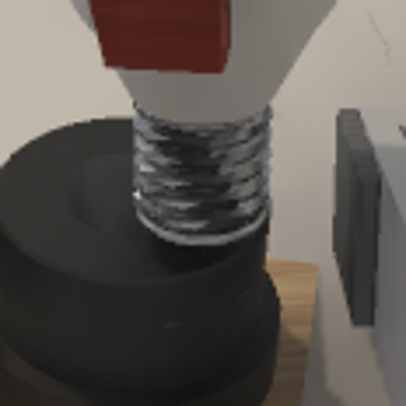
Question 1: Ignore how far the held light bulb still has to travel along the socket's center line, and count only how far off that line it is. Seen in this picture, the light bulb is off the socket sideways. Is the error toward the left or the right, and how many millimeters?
Toward the right, 6 mm
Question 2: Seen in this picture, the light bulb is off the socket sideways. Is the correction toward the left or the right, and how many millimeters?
Toward the left, 6 mm
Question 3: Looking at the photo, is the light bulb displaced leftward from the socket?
No
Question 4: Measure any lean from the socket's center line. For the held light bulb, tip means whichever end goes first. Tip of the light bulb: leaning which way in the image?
Right
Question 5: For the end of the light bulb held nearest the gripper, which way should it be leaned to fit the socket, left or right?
right
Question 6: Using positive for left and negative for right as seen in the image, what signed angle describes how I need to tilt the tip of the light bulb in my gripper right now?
3°
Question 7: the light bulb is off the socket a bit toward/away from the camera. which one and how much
toward, 6 mm
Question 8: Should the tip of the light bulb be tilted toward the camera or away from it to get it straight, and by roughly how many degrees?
Away from the camera, 5°
